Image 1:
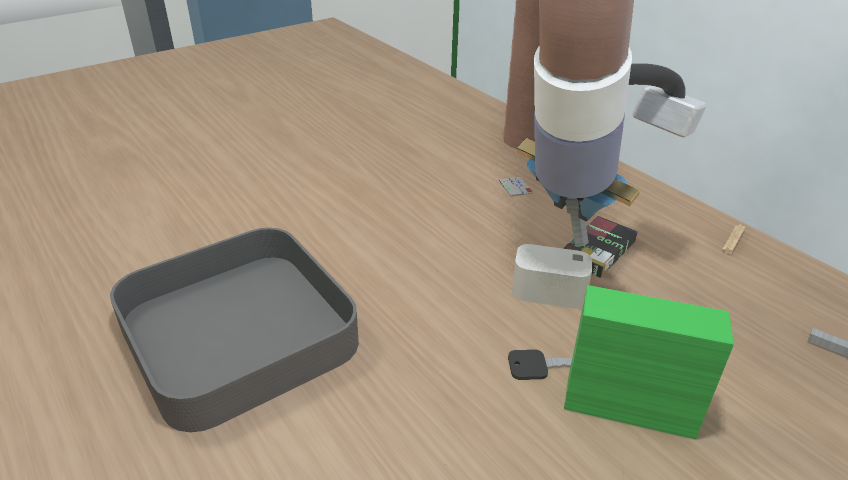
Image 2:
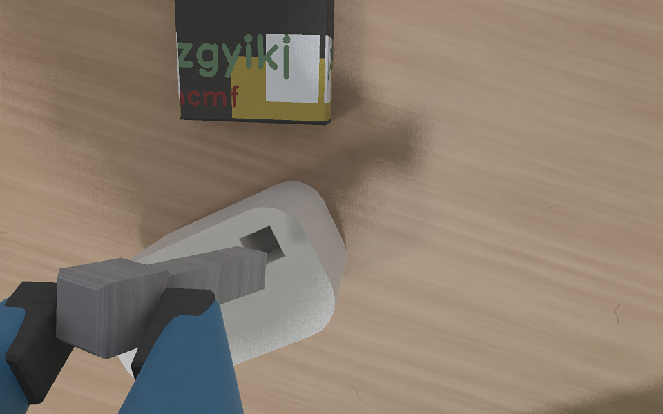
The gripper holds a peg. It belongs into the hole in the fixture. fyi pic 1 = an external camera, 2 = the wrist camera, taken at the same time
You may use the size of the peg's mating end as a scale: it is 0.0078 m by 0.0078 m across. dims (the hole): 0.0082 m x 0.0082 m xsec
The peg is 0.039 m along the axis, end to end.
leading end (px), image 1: (581, 244)
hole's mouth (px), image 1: (577, 257)
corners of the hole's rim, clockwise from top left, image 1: (572, 253), (583, 255), (582, 261), (572, 259)
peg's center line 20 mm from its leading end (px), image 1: (578, 220)
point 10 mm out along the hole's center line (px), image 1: (579, 247)
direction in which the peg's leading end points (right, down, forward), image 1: [0.20, 0.95, 0.24]
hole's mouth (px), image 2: (262, 247)
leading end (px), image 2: (250, 267)
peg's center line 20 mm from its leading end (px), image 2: (179, 286)
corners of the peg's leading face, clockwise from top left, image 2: (237, 246), (266, 252), (264, 289), (235, 281)
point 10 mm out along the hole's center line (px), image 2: (250, 262)
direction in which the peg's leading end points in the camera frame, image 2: [0.48, -0.06, 0.87]
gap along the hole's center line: 13.8 mm
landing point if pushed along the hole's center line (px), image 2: (266, 246)
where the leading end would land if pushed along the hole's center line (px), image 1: (579, 257)
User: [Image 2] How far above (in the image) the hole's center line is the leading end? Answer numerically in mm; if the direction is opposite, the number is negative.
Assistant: 0.3
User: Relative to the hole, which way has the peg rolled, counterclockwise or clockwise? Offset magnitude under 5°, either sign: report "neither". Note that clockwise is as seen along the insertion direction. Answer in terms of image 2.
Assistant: clockwise
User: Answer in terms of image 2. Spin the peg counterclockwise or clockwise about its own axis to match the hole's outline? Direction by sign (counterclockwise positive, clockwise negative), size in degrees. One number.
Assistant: 27.7
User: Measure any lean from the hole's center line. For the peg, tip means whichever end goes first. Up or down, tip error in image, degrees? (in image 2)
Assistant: Down 8.4°
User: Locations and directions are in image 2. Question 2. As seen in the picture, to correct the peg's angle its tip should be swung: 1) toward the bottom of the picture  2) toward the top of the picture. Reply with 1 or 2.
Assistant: 2
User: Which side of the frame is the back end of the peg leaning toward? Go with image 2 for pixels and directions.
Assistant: Left
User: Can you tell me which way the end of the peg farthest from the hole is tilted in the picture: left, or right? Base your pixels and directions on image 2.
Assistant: Left
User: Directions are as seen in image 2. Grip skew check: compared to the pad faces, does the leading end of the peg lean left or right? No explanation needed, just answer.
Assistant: right
